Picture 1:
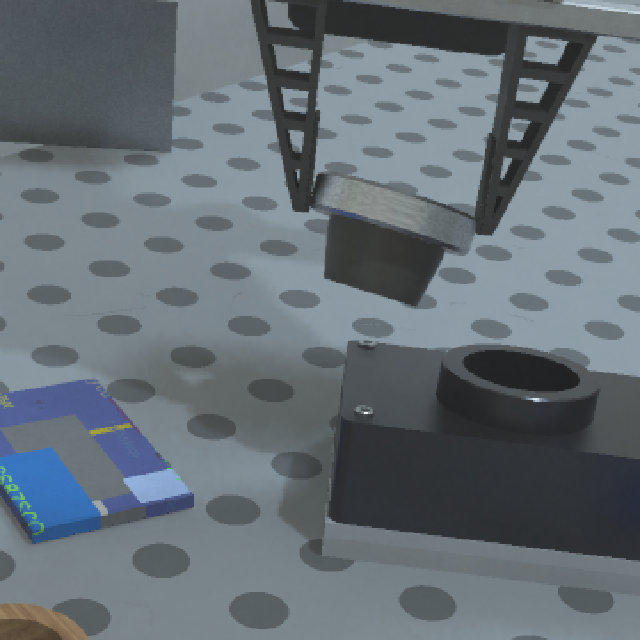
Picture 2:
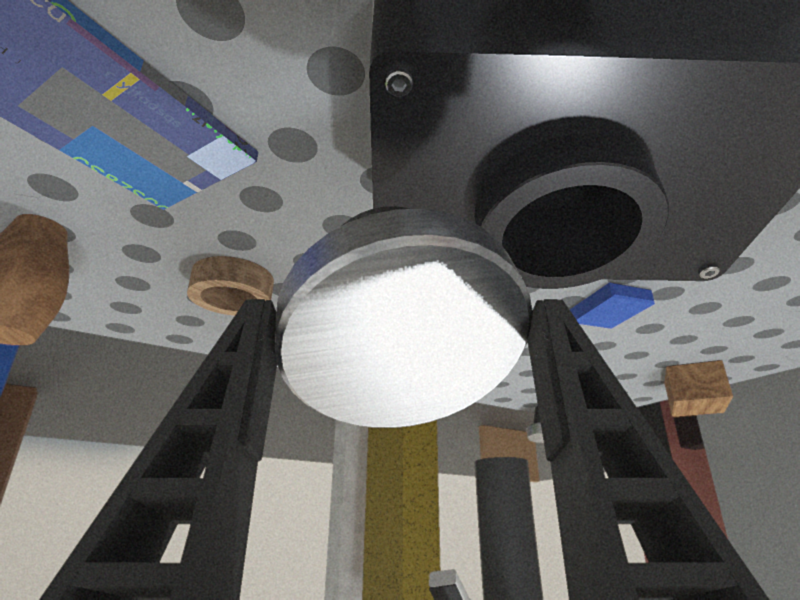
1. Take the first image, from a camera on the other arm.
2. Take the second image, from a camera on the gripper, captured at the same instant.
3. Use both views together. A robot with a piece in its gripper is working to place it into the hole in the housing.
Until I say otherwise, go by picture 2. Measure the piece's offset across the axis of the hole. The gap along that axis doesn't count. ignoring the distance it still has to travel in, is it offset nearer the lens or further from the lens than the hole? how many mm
nearer the lens, 15.3 mm
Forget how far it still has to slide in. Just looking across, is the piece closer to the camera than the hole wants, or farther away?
closer
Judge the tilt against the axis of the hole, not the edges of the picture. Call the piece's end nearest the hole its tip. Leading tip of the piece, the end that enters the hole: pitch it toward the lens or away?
Toward the lens
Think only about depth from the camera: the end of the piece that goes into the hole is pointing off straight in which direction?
Away from the camera
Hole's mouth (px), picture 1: (521, 370)
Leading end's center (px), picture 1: (370, 292)
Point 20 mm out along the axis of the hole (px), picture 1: (536, 294)
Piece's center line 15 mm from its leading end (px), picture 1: (387, 234)
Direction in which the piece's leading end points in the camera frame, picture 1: [-0.29, 0.93, 0.22]
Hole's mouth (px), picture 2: (570, 236)
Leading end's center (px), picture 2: (386, 261)
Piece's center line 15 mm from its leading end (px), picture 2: (399, 310)
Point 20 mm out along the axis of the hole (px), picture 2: (588, 309)
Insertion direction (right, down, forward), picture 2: [0.00, -0.82, 0.58]
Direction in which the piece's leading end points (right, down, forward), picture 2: [-0.17, -0.63, 0.76]
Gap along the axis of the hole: 13.3 mm
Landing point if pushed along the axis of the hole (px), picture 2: (388, 213)
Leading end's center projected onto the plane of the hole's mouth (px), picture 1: (363, 342)
